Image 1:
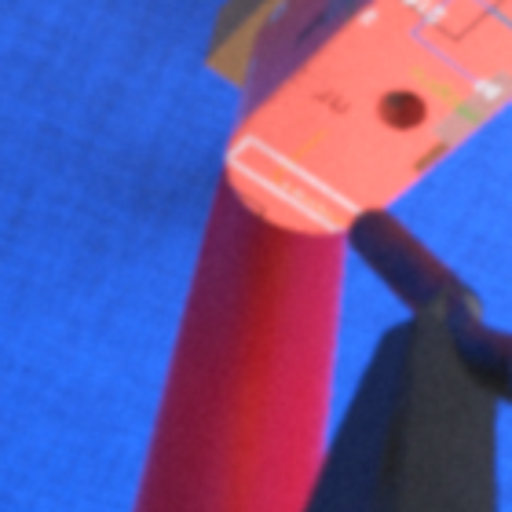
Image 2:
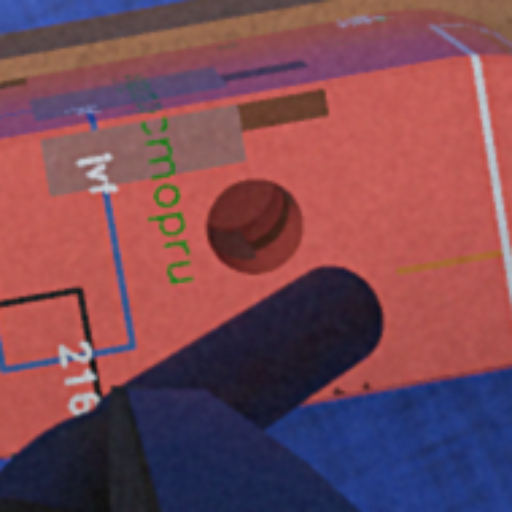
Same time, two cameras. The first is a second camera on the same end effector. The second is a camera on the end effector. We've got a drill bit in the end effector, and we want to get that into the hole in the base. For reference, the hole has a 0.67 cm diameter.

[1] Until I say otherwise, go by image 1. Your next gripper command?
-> Tilt the drill bit's back end 20 degrees left and 25 degrees farther from the camera, pivoting on its leading end. Move the drill bit 2.2 mm right and 1.1 mm closer to the camera. Then slide it straight in.
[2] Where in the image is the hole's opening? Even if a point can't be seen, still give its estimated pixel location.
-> (402, 110)
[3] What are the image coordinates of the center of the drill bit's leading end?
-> (371, 230)
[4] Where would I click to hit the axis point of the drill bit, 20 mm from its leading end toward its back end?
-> (431, 290)
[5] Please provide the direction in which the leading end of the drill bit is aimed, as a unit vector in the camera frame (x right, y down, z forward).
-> [-0.39, -0.26, 0.88]
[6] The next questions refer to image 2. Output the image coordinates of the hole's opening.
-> (254, 226)
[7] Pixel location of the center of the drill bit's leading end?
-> (339, 313)
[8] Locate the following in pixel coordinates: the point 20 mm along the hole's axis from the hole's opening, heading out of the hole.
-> (297, 295)
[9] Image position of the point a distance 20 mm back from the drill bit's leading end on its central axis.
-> (197, 406)
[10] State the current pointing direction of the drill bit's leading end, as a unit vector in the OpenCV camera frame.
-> [0.51, -0.14, 0.85]
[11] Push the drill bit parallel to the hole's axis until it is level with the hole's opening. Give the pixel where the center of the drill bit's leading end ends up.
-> (288, 236)
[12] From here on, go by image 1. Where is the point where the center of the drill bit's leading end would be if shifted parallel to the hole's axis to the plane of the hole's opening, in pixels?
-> (384, 115)
